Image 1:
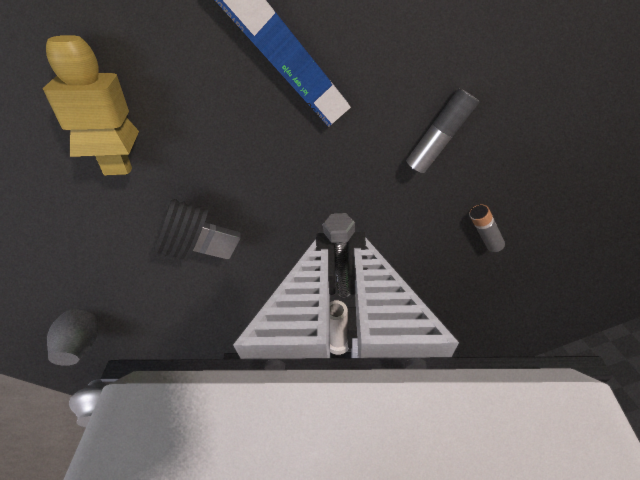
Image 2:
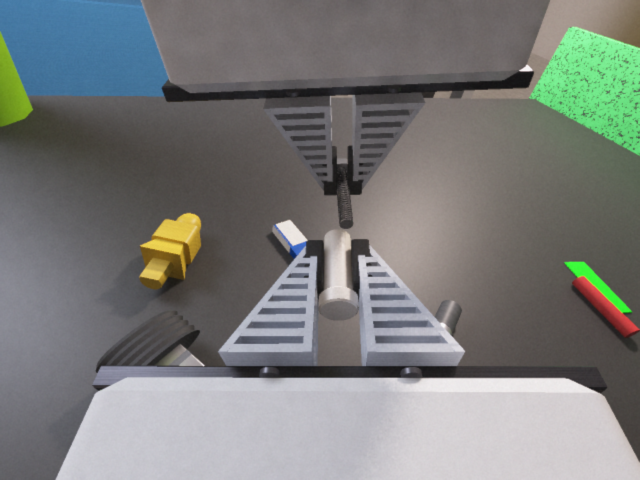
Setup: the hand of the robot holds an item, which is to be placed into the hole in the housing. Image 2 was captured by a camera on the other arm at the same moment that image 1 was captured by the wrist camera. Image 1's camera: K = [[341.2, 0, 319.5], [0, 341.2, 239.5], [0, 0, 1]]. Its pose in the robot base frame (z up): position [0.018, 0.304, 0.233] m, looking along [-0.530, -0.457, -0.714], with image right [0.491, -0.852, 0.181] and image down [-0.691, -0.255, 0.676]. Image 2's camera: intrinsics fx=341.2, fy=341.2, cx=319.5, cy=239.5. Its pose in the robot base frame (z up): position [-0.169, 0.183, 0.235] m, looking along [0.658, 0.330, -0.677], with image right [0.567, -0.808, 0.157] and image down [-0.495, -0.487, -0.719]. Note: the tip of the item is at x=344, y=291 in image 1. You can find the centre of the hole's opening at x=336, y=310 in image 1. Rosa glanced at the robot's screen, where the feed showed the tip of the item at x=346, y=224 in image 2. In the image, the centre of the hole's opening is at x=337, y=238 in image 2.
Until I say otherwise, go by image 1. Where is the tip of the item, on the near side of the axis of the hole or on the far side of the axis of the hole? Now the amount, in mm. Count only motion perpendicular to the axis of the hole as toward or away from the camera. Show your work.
Image 1: tip at x=344, y=291, hole at x=336, y=310
Image 2: tip at x=346, y=224, hole at x=337, y=238
Let g be the gap along the axis, d the offset away from image 1's camera, and s the offset to the right in image 1
s ≈ 3.8 mm
In image 1 it looks 7.4 mm out along the axis: 0.51 g + 0.86 d - 0.02 s = 7.4
In image 2 it looks 5.7 mm out along the axis: 0.72 g - 0.69 d - 0.01 s = 5.7
Solving: g = 10.4 mm, d = 2.5 mm
=> 2.5 mm to the far side
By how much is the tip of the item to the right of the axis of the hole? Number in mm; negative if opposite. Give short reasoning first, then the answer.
Tip at x=344, y=291, hole at x=336, y=310
Gap along the axis ≈ 10.3 mm
Pushed straight in, it lands at x=344, y=304
Its miss has a component of 8.6 px right
Scale that way ≈ 2.26 px/mm
Offset = 8.6 / 2.26 = 3.8 mm
=> +3.8
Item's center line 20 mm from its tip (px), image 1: x=341, y=262
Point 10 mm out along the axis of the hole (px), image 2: x=337, y=220
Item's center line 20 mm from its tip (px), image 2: x=343, y=193
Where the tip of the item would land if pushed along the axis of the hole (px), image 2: x=347, y=242
